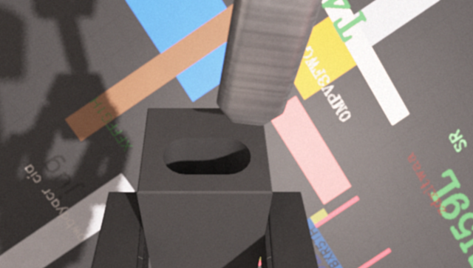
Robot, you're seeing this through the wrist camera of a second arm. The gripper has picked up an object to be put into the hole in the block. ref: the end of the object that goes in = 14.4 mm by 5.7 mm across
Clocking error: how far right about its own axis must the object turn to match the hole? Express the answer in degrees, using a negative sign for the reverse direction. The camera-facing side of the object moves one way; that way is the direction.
+3
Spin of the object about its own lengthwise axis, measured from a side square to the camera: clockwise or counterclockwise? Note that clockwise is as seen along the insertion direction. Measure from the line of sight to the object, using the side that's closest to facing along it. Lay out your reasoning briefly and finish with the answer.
Across its leading end, its midline runs from (227, 116) to (266, 120)
Square to the camera, that would run from (227, 113) to (266, 123)
So it's rolled about 11° counterclockwise
Final answer: counterclockwise
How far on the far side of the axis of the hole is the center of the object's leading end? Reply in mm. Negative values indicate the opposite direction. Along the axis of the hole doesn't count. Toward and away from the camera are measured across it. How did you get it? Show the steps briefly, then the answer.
Leading end at (247, 118), hole at (206, 155)
Gap along the axis ≈ 10.2 mm
Pushed straight in, it lands at (243, 151)
Its miss has a component of 6.3 px away from the camera
Scale that way ≈ 3.13 px/mm
Offset = 6.3 / 3.13 = 2.0 mm
Final answer: +2.0
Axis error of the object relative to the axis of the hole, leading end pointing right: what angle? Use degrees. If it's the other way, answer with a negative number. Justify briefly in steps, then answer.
Leading end at (247, 118)
20 mm back along its center line: (267, 38)
If it were straight, that would be at (255, 35)
The difference has a component of 12.4 px right
At about 5.57 px/mm, that's 12.4 / 5.57 = 2.2 mm
Its back end leans asin(2.2 / 20) = 6° that way, so its leading end points left
Final answer: -6
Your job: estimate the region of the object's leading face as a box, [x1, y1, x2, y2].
[227, 111, 266, 125]
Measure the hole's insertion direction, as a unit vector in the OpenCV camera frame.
[0.00, 0.64, 0.77]
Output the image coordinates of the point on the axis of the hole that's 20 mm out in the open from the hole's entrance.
(207, 86)
